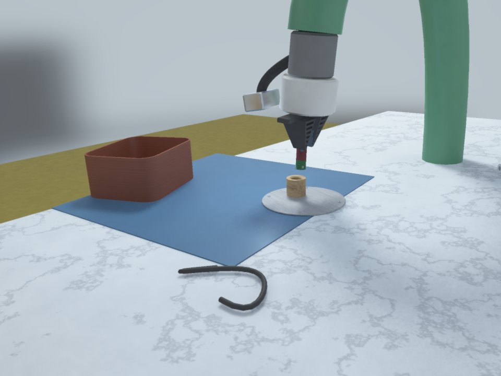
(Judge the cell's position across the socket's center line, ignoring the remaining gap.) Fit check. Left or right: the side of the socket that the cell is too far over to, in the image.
Right
